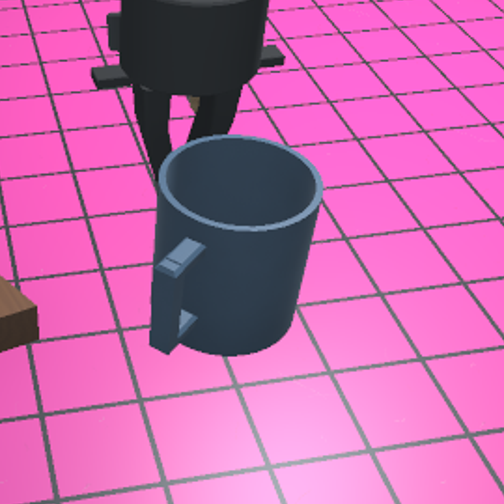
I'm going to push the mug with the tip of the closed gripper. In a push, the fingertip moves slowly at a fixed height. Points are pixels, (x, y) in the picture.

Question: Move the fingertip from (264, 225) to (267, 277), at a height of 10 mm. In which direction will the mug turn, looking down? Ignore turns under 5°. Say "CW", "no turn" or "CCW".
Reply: CW

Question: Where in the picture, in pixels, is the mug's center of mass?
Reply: (223, 261)

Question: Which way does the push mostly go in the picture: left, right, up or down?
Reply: down
